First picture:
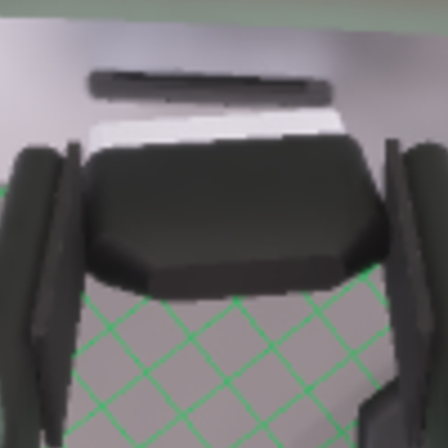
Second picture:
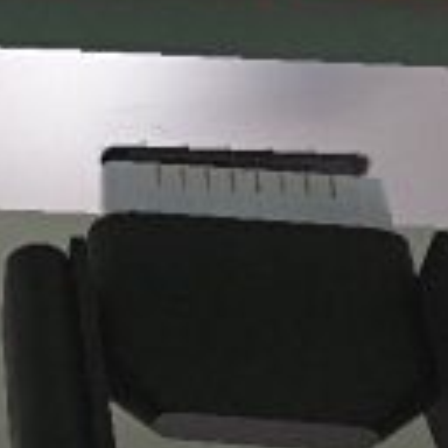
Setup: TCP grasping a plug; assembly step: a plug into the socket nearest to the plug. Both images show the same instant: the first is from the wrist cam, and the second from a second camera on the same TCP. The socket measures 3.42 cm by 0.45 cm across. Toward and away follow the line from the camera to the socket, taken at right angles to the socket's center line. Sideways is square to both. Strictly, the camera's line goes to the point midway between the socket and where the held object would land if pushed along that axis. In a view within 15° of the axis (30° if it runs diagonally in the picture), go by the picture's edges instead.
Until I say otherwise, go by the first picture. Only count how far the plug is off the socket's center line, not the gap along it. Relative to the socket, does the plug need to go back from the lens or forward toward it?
Forward toward the lens, 2.8 mm.
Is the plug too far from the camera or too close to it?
Too far from the camera, by 2.8 mm.
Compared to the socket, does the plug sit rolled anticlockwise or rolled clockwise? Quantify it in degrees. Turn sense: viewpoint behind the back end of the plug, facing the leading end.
Anticlockwise, 3°
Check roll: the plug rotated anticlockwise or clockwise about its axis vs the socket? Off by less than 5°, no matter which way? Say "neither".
neither
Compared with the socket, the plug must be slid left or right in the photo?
Left
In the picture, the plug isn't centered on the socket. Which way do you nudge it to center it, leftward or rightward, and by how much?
Leftward, 0.9 mm
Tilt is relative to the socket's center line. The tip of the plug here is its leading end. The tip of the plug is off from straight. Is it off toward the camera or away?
away
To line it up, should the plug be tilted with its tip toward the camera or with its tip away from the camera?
Tilt it 2° with its tip toward the camera.
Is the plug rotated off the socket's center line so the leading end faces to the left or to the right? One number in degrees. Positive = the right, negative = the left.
-6
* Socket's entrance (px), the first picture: (209, 89)
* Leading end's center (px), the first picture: (215, 128)
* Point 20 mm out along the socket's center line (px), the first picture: (209, 164)
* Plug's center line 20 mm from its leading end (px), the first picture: (231, 204)
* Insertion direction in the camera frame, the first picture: [-0.03, -0.50, 0.86]
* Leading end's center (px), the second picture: (240, 179)
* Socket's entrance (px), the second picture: (234, 162)
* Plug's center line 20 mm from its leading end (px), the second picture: (252, 307)
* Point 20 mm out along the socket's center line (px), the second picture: (263, 280)
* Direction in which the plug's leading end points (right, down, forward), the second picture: [0.11, -0.74, 0.66]
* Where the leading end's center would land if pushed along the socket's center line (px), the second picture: (232, 146)
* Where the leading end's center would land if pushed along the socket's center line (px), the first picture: (215, 106)
